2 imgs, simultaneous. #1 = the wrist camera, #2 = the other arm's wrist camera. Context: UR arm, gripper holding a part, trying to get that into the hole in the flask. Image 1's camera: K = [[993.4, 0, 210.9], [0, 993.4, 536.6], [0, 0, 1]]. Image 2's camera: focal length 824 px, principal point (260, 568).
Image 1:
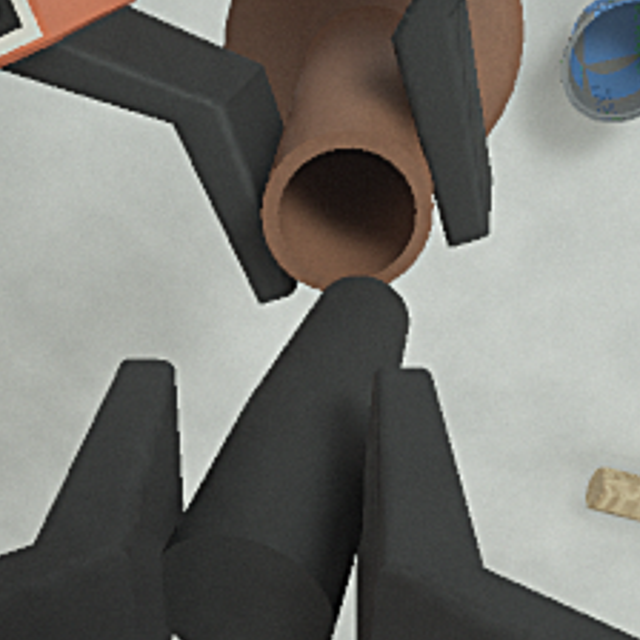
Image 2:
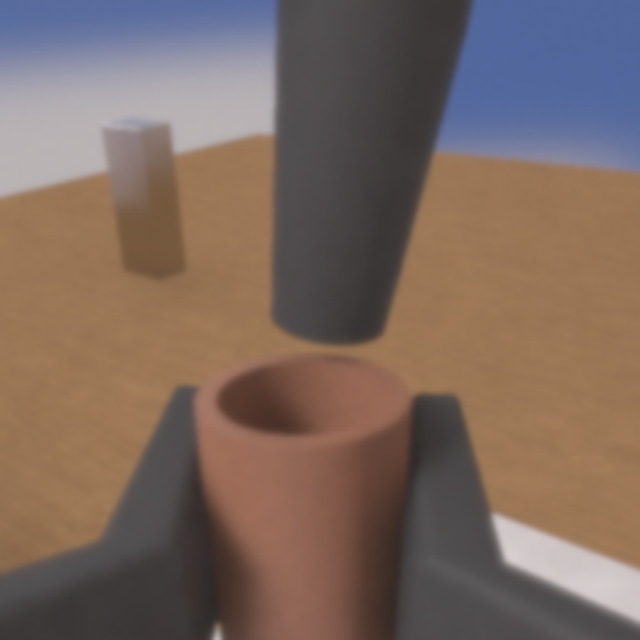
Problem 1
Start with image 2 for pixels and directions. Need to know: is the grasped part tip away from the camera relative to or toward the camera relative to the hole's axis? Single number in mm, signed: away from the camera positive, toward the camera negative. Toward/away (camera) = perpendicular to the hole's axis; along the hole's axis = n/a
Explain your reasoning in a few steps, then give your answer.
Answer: Image 2: leading end at (328, 320), hole at (301, 395)
Image 1: leading end at (361, 319), hole at (346, 217)
Let g be the gap along the axis, d the offset away from image 2's camera, and s the offset to the right in image 2
s ≈ 2.4 mm
In image 2 it looks 6.6 mm out along the axis: 0.91 g + 0.42 d - 0.01 s = 6.6
In image 1 it looks 10.4 mm out along the axis: 0.4 g + 0.79 d + 0.46 s = 10.4
Solving: g = 2.4 mm, d = 10.5 mm
So: 10.5
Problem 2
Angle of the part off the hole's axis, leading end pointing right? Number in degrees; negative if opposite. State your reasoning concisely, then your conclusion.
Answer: Leading end at (328, 320)
20 mm back along its center line: (364, 66)
If it were straight, that would be at (327, 62)
The difference has a component of 36.9 px right
At about 13.31 px/mm, that's 36.9 / 13.31 = 2.8 mm
Its tail end leans asin(2.8 / 20) = 8° that way, so its leading end points left
So: -8
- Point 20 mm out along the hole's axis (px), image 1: (332, 310)
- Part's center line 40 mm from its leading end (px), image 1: (260, 559)
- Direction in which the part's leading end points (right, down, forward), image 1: [0.31, -0.64, 0.71]
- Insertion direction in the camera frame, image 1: [0.16, -0.66, 0.74]
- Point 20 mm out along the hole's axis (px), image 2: (295, 122)
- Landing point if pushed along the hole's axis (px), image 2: (328, 345)
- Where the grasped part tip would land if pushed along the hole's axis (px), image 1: (362, 309)
